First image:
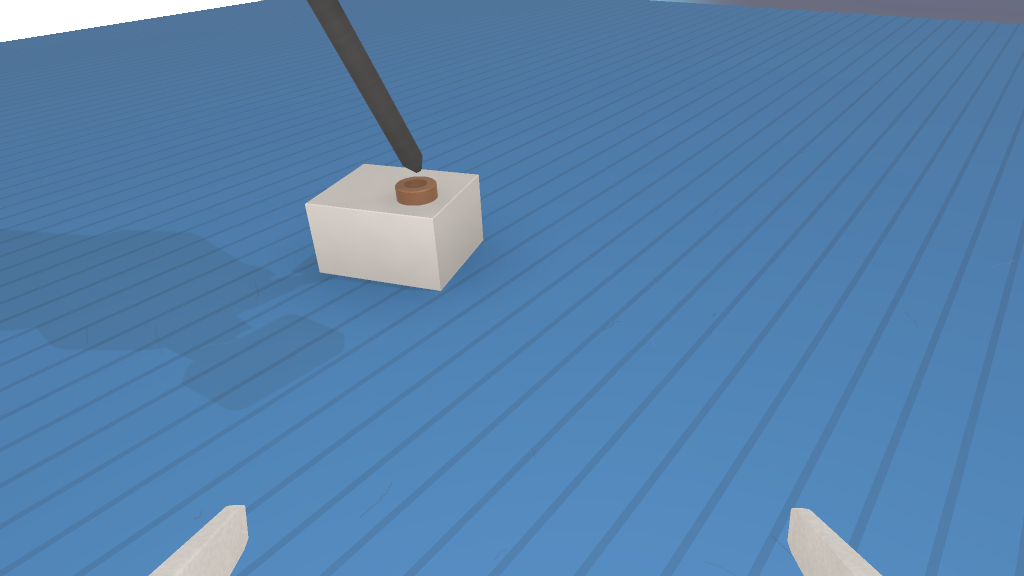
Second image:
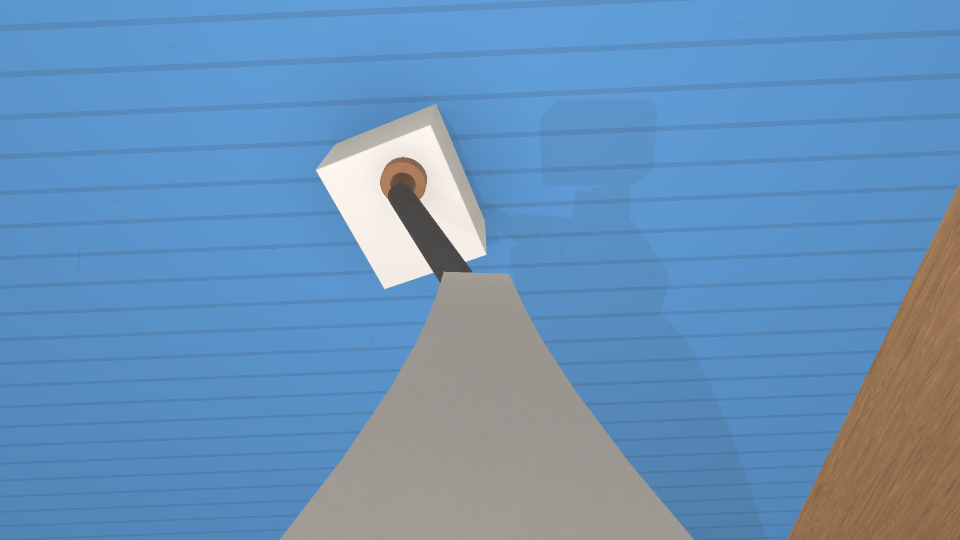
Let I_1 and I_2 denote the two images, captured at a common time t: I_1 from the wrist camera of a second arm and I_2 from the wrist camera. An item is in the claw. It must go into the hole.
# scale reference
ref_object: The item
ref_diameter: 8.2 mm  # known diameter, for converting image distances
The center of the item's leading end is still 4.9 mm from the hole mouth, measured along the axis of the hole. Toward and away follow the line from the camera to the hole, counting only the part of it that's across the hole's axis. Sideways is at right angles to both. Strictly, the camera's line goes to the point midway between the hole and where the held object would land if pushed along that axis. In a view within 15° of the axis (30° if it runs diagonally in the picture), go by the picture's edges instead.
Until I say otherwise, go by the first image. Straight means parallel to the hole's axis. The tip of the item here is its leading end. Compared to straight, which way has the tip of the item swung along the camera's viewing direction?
Away from the camera

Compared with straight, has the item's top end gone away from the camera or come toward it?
Toward

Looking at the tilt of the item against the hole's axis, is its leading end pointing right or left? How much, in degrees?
Right, 20 degrees

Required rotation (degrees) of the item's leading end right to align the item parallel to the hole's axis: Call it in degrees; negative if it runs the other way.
-20

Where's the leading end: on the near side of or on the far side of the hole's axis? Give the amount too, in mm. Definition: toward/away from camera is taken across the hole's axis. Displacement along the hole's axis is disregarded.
Far side, 0.7 mm

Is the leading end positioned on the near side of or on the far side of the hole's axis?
Far side
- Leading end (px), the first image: (418, 170)
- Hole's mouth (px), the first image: (415, 183)
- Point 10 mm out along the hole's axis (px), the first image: (412, 157)
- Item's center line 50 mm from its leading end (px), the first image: (350, 49)
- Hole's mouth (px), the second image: (402, 184)
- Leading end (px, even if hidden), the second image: (396, 189)
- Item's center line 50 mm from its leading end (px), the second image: (450, 268)
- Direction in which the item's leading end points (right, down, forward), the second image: [-0.40, -0.52, 0.75]
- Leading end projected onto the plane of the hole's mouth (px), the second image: (398, 183)
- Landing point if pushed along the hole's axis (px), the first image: (419, 182)

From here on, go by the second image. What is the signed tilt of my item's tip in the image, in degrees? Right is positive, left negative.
-23°

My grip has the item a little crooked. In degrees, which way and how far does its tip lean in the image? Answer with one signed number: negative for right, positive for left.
23°
